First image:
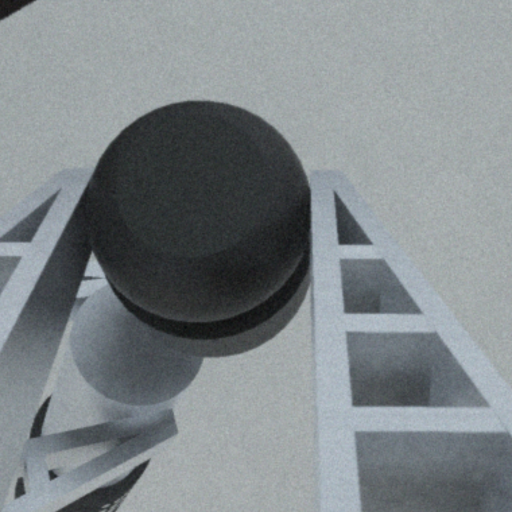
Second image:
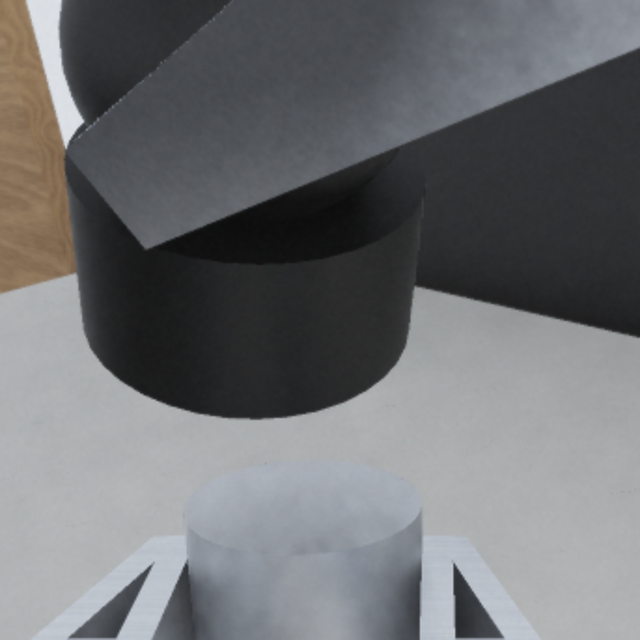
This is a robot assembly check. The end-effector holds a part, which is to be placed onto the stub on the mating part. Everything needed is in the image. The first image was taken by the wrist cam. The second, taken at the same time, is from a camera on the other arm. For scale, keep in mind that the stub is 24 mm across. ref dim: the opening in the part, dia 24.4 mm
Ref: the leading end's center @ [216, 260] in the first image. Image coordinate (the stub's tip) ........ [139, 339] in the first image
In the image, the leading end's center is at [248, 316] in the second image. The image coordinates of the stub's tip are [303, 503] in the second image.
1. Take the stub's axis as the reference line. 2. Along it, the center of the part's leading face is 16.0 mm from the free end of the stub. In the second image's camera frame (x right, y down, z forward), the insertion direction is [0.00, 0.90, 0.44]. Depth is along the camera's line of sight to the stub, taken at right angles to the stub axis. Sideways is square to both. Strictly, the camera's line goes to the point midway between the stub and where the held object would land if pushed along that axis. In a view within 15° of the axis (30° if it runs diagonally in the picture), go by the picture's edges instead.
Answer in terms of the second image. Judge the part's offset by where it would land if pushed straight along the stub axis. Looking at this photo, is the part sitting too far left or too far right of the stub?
It's sitting too far left.

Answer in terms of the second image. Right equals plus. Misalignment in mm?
-4.4 mm

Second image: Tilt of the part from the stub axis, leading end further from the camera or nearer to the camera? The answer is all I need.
Further

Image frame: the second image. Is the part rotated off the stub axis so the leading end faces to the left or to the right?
Left

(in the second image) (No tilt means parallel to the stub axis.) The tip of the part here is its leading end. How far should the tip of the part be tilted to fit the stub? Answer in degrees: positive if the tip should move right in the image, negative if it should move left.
+4°

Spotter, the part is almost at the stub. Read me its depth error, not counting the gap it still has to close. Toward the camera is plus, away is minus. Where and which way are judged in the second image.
-12.7 mm

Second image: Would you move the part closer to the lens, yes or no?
Yes
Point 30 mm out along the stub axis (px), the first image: [173, 267]
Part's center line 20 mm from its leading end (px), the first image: [205, 226]
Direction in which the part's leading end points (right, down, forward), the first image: [-0.02, 0.33, 0.94]
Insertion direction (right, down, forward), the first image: [-0.32, 0.50, 0.80]
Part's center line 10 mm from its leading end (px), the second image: [248, 232]
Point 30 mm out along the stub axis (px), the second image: [287, 198]
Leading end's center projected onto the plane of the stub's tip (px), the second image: [258, 460]
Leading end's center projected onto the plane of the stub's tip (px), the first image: [195, 297]
